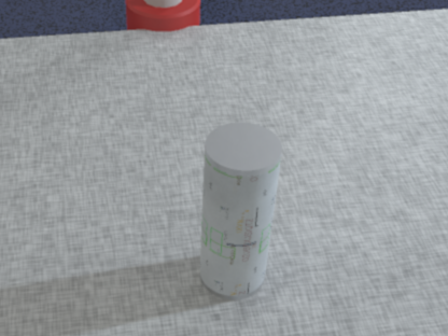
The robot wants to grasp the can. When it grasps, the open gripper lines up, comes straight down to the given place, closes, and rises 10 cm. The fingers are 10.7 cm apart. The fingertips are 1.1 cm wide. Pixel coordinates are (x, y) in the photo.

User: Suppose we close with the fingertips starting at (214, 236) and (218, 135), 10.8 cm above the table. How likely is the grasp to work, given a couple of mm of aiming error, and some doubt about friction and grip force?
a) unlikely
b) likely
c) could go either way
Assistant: c
